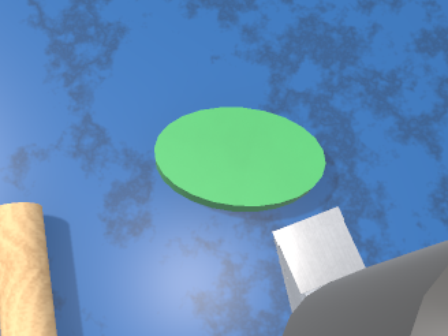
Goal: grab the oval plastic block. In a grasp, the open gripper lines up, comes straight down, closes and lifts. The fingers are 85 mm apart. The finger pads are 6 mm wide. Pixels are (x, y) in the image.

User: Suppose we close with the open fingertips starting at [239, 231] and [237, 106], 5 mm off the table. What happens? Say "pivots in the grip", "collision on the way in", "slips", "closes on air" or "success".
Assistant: success
